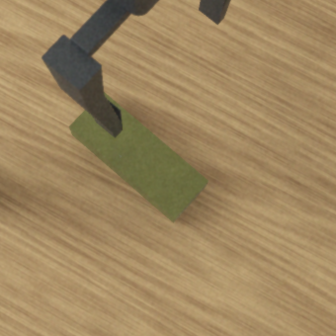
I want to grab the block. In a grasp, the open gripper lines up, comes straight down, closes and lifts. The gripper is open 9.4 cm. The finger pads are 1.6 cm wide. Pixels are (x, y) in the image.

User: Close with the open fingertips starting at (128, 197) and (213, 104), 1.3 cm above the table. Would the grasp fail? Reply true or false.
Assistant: false
